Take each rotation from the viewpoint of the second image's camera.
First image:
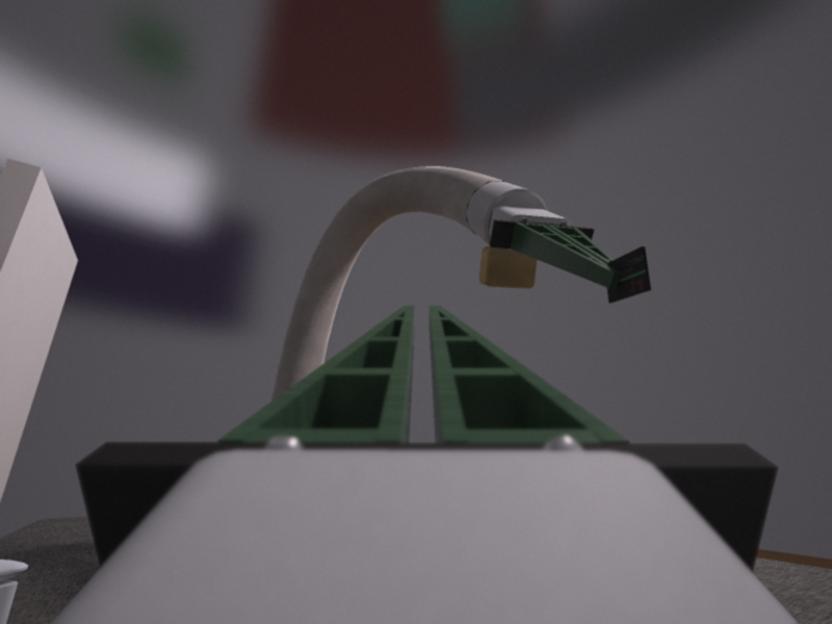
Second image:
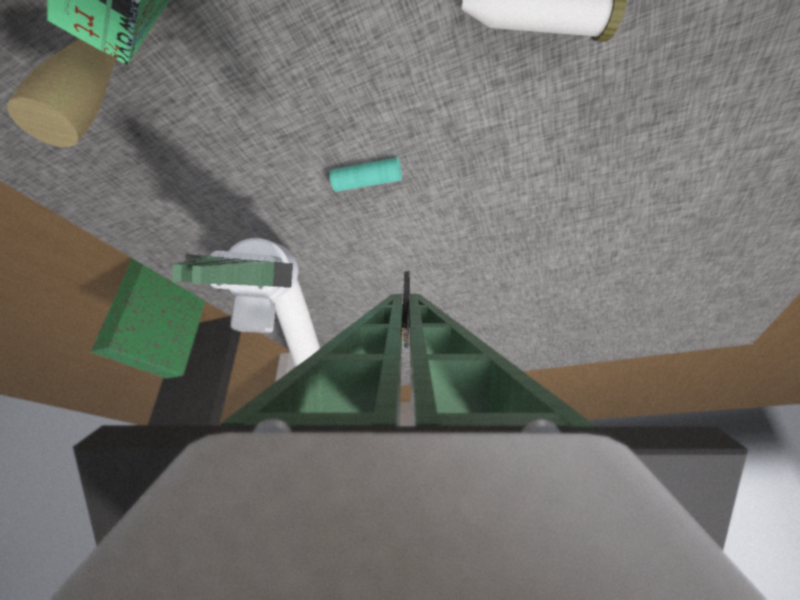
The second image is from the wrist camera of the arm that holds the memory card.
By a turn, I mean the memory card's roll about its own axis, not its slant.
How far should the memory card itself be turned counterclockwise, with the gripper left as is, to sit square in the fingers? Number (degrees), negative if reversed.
3
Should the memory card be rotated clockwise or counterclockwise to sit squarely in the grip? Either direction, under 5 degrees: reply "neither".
neither
